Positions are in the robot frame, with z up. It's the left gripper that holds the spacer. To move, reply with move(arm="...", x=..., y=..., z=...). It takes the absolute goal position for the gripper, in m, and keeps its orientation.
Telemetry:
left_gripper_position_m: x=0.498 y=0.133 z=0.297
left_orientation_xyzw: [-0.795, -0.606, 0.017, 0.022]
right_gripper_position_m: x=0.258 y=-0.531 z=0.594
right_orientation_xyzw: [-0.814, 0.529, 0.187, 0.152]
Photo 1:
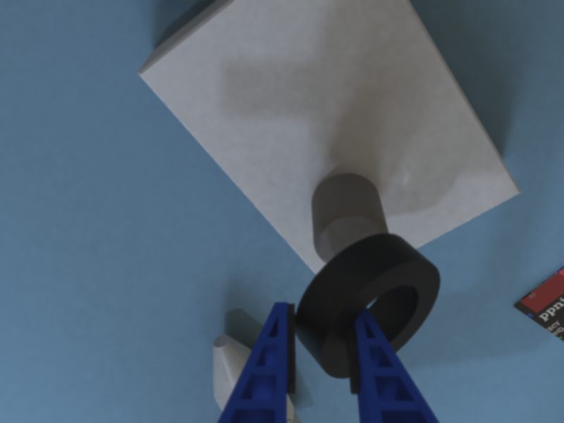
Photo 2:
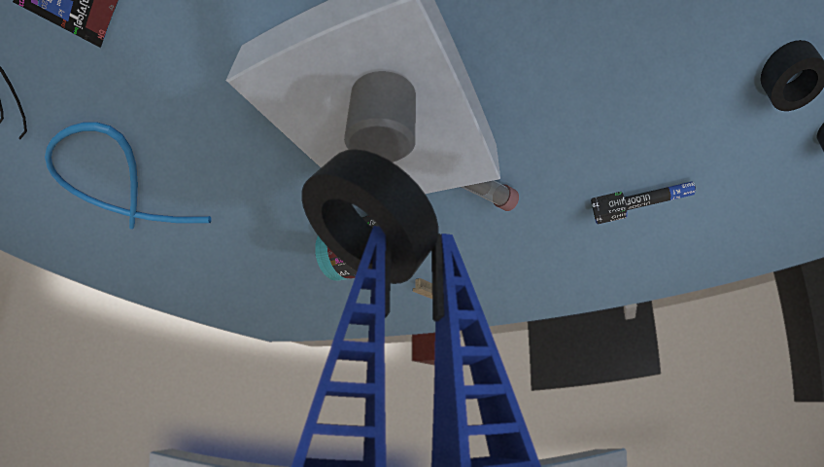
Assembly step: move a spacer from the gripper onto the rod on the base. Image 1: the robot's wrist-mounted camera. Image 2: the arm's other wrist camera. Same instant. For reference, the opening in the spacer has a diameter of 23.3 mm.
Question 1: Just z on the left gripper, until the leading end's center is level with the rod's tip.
move(arm="left", x=0.498, y=0.133, z=0.275)
